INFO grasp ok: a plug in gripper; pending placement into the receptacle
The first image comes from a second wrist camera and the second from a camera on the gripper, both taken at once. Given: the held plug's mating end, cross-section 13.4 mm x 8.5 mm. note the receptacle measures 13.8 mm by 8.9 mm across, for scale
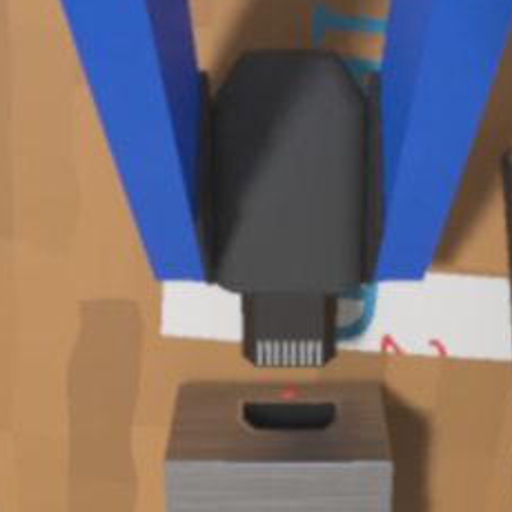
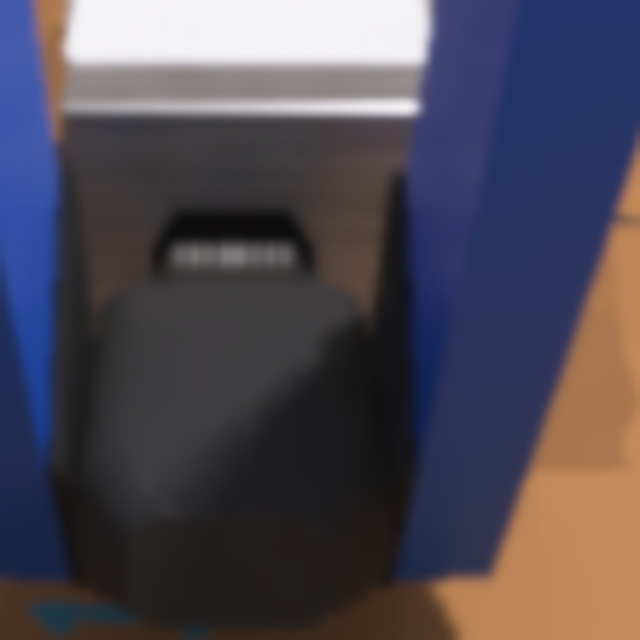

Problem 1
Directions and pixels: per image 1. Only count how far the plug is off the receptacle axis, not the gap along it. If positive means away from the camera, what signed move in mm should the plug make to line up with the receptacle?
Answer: +2 mm
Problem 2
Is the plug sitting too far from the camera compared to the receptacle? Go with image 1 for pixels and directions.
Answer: No
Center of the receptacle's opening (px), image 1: x=289, y=416
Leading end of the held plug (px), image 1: x=289, y=354
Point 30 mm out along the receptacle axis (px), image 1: x=289, y=222
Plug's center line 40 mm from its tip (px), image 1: x=289, y=74
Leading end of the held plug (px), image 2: x=232, y=294
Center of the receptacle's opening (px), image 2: x=232, y=259
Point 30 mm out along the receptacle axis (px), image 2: x=232, y=422
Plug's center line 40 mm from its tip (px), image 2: x=232, y=553
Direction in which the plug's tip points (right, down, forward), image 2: [0.00, -0.47, 0.88]
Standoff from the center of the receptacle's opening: 11 mm
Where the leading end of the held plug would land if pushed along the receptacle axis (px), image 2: x=232, y=242
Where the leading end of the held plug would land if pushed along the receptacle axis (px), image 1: x=289, y=421
